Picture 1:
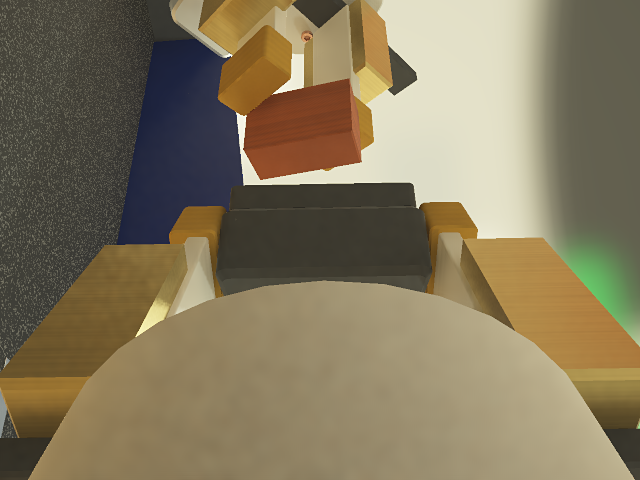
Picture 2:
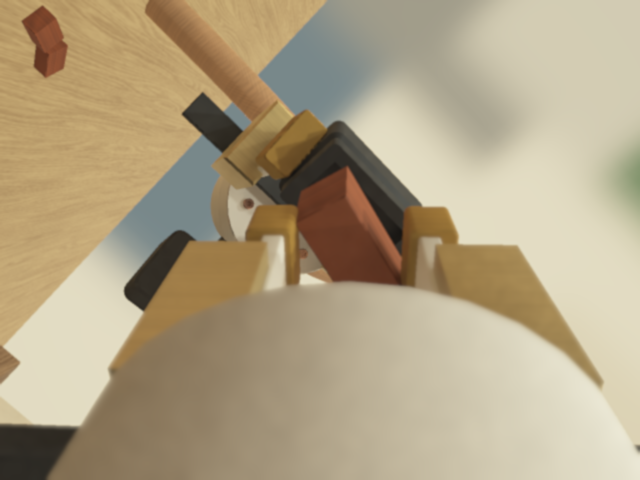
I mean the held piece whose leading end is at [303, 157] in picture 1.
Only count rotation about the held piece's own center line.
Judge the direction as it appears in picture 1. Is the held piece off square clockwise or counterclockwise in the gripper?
clockwise

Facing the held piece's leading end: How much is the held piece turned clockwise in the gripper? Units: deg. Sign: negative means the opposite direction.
29.9

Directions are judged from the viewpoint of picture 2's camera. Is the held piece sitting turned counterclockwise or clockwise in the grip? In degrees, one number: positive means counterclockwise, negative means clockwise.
29.9

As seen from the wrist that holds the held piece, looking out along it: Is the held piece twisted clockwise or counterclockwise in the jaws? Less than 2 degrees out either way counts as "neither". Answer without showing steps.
counterclockwise
